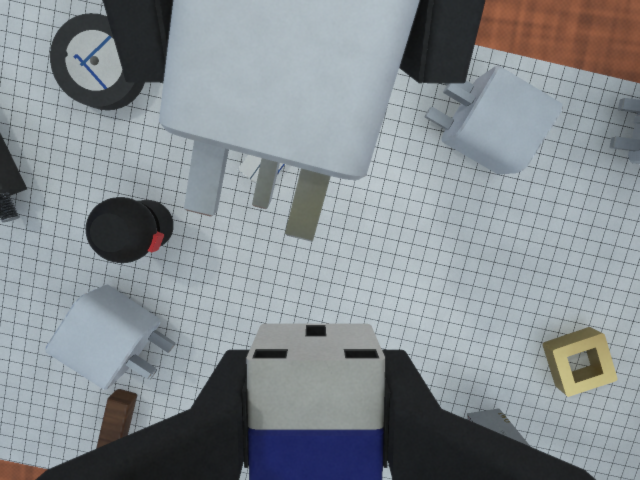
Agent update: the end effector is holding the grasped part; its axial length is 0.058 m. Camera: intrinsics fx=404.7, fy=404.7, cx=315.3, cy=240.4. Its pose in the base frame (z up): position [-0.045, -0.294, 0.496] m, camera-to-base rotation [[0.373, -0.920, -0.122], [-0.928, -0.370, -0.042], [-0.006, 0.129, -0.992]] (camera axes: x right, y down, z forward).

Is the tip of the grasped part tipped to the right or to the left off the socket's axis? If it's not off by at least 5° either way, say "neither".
Left
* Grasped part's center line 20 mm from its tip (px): [275, 129]
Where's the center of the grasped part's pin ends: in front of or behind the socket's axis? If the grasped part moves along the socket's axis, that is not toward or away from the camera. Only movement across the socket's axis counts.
In front
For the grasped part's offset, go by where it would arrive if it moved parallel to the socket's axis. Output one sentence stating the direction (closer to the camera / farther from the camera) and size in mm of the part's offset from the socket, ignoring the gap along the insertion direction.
The part is 5.4 mm closer to the camera.
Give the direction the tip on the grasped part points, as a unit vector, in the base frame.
[-0.97, -0.12, -0.21]
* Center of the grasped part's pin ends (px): [257, 212]
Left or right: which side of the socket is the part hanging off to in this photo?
left
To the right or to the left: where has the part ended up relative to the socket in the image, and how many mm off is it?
To the left, 14.6 mm
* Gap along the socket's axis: 34.2 mm
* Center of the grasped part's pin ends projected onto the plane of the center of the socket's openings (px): [259, 348]
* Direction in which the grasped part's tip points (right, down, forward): [-0.25, 0.91, 0.33]
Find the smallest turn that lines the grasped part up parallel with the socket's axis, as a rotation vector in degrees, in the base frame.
[-5, 12, 15]
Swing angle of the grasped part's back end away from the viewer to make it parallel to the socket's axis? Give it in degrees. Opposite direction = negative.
15
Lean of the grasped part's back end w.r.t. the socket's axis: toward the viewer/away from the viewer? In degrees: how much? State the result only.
Toward, 15°
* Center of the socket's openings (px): [315, 339]
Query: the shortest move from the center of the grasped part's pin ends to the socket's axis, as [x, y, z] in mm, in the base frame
[5.2, -13.2, -6.5]
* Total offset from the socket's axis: 15.6 mm
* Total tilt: 20°
